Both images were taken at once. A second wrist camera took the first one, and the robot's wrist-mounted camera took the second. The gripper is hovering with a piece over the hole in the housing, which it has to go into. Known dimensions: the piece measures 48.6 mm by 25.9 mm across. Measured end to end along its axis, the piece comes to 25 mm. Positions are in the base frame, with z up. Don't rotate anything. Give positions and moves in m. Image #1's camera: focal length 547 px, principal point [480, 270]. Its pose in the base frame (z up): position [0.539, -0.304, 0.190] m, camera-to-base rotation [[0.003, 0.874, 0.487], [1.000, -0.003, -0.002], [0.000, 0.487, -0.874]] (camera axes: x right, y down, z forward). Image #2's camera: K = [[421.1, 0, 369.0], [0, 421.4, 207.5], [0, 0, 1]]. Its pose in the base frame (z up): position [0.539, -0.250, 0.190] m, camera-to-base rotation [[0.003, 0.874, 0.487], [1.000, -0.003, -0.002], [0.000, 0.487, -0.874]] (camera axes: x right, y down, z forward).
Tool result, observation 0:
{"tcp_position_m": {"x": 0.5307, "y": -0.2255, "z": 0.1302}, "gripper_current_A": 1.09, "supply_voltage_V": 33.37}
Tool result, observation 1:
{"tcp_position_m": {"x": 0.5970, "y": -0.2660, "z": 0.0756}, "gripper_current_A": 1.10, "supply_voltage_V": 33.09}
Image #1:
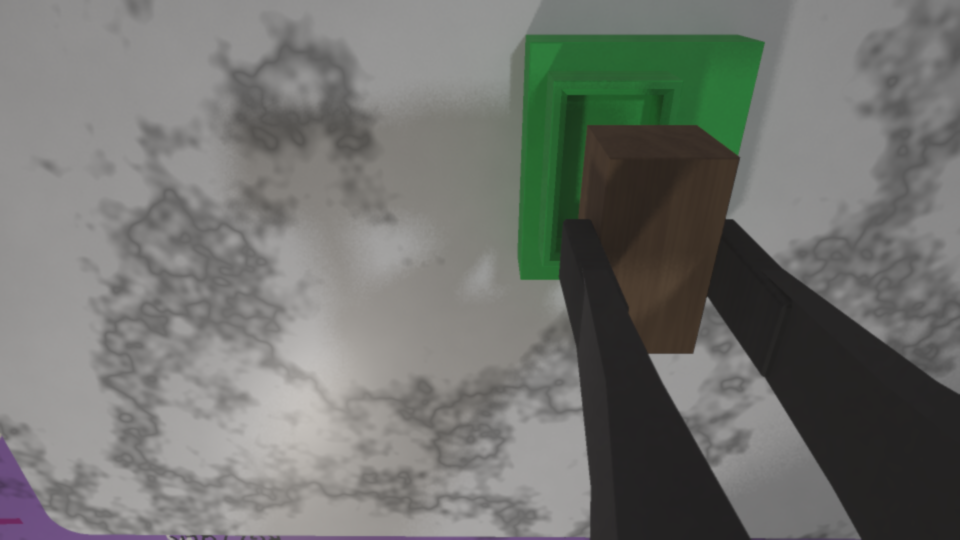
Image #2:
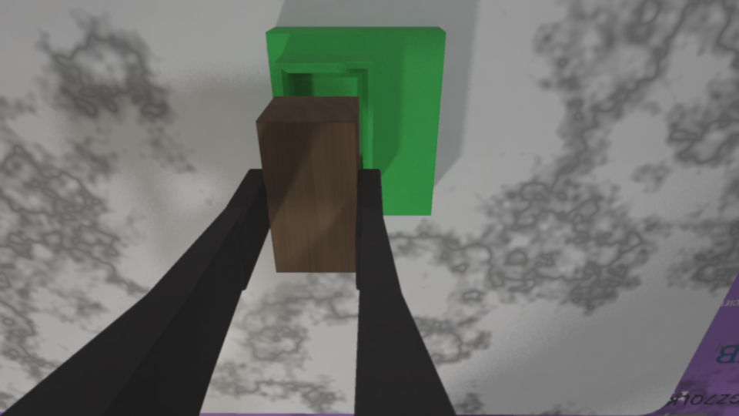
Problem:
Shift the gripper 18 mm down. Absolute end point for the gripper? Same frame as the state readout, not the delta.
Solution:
{"x": 0.5970, "y": -0.2660, "z": 0.0576}

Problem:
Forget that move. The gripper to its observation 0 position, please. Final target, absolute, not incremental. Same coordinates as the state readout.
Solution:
{"x": 0.5307, "y": -0.2255, "z": 0.1302}

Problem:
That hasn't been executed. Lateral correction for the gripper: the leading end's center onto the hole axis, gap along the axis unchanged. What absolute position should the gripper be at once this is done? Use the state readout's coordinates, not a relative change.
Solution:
{"x": 0.5967, "y": -0.2660, "z": 0.0756}
